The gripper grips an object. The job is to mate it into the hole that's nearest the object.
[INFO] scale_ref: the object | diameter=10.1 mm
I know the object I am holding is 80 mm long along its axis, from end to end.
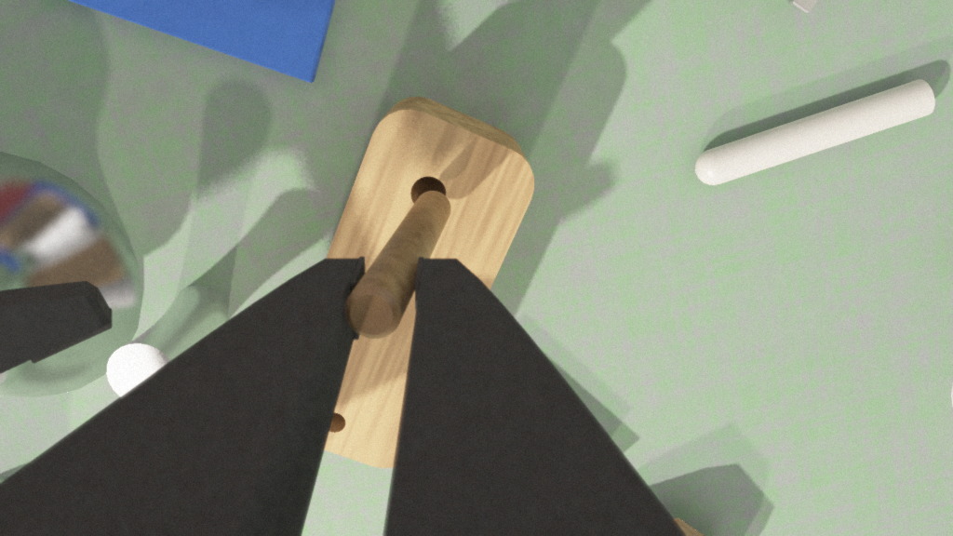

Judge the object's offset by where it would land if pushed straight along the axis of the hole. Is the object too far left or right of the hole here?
right
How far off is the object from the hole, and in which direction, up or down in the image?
2.3 mm down
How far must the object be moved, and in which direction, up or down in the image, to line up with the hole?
2.3 mm up
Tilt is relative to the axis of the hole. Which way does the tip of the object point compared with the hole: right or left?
Right
